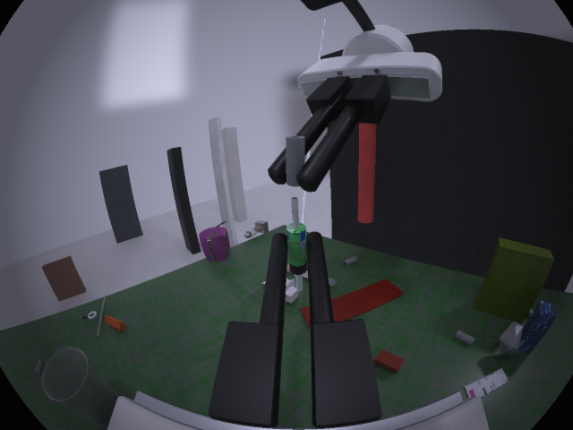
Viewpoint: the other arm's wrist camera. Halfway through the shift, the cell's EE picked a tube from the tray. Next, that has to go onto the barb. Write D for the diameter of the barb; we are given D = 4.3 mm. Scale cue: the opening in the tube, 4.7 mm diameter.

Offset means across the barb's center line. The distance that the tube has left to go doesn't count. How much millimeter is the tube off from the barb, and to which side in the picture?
1 mm to the right
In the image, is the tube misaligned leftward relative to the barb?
No
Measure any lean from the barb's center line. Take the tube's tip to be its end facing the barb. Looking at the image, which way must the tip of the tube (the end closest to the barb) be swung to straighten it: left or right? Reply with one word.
right
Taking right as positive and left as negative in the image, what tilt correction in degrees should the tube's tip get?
3°
